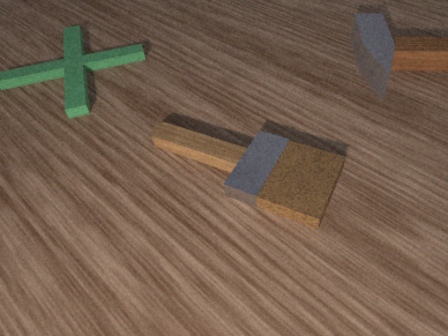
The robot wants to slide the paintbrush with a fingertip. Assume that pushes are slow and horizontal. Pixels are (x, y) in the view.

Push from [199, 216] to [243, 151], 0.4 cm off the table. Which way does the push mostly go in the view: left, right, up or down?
up

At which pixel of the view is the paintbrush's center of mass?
[256, 165]

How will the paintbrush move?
It slides, and turns clockwise by about 30° (seen from above).
